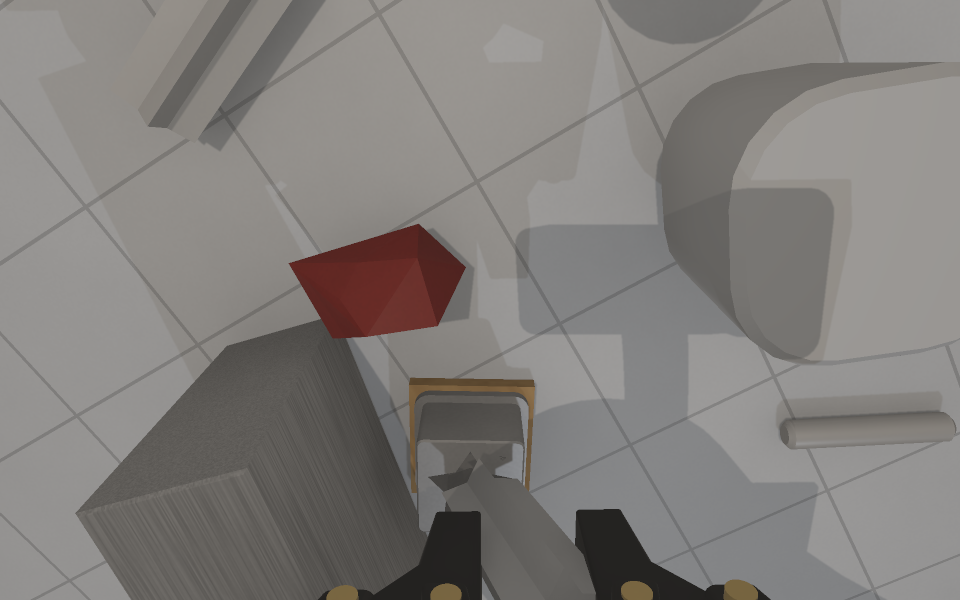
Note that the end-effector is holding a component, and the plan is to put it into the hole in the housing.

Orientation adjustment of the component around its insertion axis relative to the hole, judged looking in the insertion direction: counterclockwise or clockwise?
clockwise

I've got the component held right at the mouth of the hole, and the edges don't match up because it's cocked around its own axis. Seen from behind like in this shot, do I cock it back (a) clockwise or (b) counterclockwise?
a

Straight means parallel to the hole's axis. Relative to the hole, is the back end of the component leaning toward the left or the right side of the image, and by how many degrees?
Toward the right side, 17 degrees

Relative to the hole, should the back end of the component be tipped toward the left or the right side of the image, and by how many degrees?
Toward the left side, 17 degrees

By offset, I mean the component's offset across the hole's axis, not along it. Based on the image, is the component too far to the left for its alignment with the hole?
No

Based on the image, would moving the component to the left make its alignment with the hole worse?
No

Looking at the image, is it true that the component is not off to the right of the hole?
No

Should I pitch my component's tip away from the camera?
No.

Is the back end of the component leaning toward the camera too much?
Yes

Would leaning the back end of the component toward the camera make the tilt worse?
Yes

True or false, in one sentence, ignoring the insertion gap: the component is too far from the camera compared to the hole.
False, it is not too far from the camera.

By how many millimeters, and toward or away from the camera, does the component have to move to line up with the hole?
2.4 mm away from the camera.

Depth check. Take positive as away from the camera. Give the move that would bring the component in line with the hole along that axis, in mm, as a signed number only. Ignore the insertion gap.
+2.4
